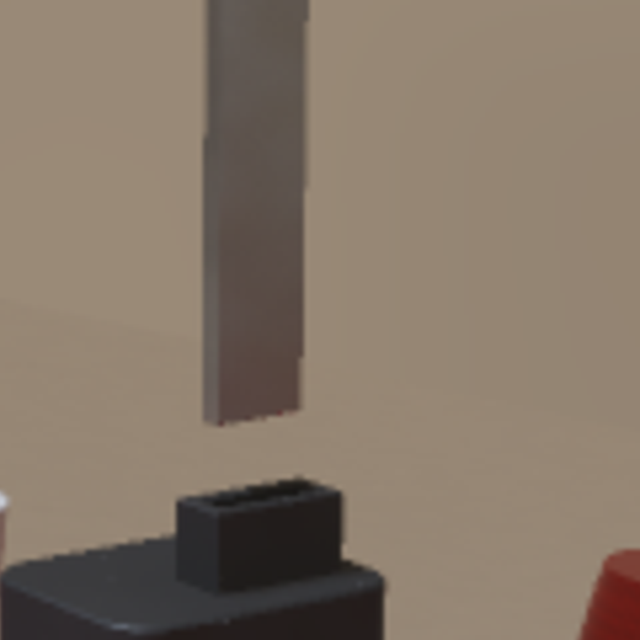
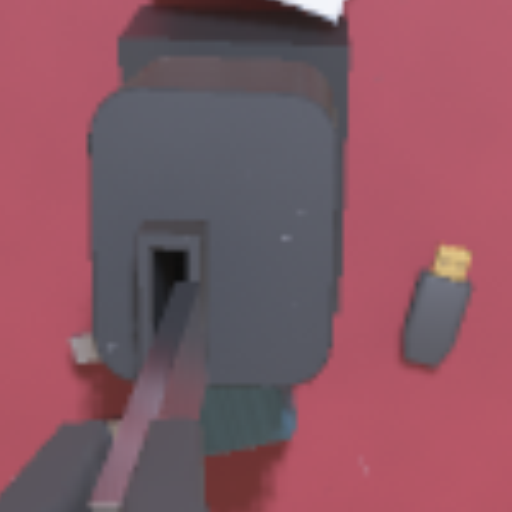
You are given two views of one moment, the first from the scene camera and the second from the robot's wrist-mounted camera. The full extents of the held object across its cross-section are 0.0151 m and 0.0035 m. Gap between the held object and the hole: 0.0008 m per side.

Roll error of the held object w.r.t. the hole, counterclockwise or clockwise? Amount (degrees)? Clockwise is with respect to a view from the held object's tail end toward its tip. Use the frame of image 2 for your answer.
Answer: 4° counterclockwise

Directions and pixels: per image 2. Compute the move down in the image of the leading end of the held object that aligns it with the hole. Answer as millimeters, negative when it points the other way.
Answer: -1.6

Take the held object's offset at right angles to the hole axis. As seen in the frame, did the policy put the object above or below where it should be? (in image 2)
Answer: Below
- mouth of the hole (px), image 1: [260, 494]
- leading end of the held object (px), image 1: [252, 416]
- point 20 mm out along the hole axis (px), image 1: [262, 352]
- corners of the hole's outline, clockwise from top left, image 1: [201, 498], [297, 482], [319, 489], [222, 506]
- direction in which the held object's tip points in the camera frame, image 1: [-0.02, 0.95, 0.32]
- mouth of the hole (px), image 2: [170, 306]
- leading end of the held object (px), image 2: [191, 332]
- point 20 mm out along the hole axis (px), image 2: [157, 339]
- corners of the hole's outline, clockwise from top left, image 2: [152, 250], [186, 251], [186, 360], [153, 359]
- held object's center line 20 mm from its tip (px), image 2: [180, 369]
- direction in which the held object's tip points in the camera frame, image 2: [-0.03, -0.36, 0.93]
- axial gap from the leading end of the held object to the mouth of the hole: 10.0 mm
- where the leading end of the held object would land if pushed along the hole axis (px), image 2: [196, 316]
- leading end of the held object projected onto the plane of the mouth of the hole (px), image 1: [251, 486]
